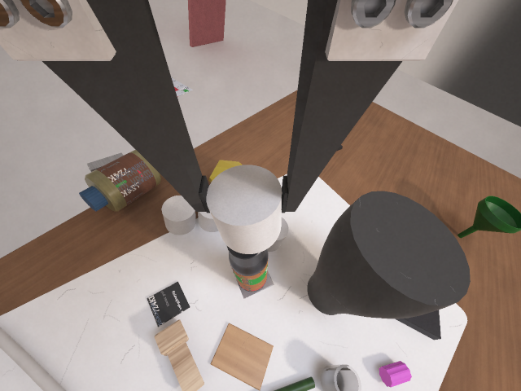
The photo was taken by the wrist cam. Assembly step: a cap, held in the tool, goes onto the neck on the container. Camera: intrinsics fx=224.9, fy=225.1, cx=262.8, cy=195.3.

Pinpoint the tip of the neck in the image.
(245, 239)
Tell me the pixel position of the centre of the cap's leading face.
(250, 225)
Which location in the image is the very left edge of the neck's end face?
(226, 242)
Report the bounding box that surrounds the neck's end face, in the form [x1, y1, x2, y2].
[226, 222, 264, 258]
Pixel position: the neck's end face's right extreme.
(264, 236)
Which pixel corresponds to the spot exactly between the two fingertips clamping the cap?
(246, 204)
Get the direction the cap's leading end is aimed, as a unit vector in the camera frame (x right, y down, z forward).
[0.05, 0.59, 0.80]
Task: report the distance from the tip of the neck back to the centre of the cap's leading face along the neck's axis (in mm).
28 mm
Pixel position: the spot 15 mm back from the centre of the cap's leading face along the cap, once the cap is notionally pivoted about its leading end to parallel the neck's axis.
(248, 211)
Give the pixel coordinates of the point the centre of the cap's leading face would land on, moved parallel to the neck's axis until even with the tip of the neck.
(252, 244)
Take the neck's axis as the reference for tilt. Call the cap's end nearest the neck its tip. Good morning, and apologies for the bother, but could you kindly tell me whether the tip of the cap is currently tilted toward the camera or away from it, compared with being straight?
Toward
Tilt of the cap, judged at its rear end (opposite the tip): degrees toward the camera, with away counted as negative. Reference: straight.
-4°
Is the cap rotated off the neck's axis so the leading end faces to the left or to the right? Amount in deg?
right, 2°
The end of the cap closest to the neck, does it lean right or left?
It leans right.
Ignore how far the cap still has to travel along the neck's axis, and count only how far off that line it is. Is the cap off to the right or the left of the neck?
It's off to the right.
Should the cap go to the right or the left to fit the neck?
It should go to the left.
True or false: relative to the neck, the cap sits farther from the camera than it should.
False
